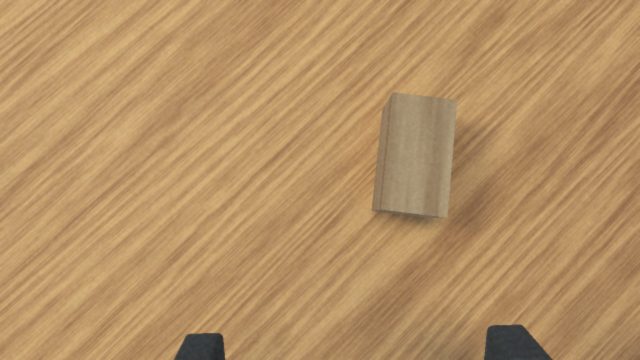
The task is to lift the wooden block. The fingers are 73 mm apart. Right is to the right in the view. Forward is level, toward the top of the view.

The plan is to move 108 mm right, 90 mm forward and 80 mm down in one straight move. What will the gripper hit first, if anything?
The wooden block

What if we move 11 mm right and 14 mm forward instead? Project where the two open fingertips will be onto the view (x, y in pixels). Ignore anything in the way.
[264, 307] and [519, 300]

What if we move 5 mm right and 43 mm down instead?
[263, 318] and [447, 313]
